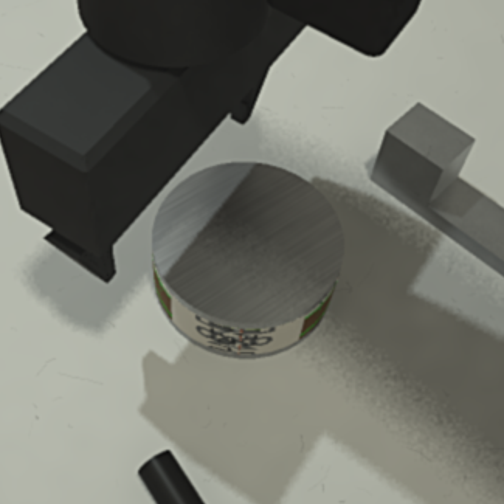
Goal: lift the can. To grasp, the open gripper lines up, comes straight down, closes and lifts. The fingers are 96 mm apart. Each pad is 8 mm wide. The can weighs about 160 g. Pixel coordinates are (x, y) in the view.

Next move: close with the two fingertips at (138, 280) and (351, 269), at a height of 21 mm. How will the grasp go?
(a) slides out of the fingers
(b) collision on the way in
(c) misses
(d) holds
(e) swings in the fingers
d
